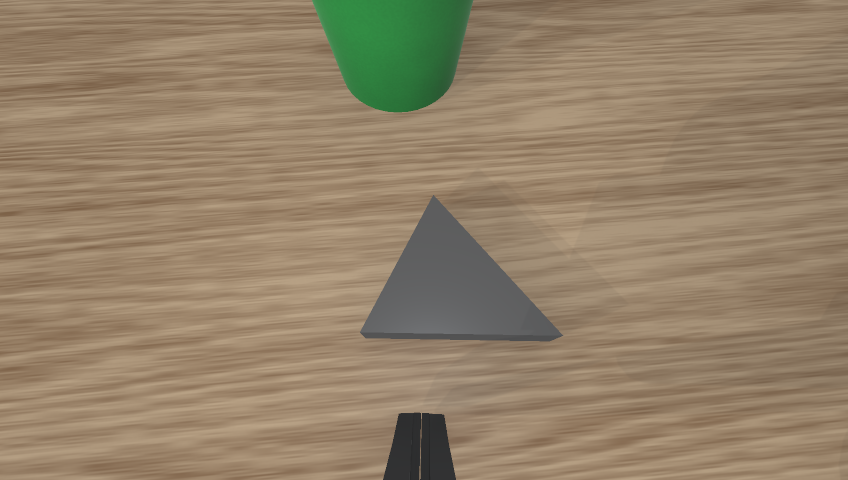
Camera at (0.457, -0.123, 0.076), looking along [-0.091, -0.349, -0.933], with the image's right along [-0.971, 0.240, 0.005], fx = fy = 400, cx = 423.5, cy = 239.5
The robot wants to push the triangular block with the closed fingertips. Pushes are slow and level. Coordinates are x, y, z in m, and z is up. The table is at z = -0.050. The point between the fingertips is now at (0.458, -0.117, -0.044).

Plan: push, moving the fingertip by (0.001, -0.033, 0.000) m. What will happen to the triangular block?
It slides, and turns clockwise by about 20° (seen from above).

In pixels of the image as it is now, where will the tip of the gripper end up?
(393, 305)

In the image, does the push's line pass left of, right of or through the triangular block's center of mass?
Left of it

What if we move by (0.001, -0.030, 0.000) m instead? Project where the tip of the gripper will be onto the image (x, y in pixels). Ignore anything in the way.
(394, 315)

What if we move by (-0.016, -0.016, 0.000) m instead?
(462, 346)

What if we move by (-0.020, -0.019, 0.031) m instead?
(486, 313)

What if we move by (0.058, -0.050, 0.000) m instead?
(199, 297)

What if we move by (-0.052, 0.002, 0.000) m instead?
(597, 378)
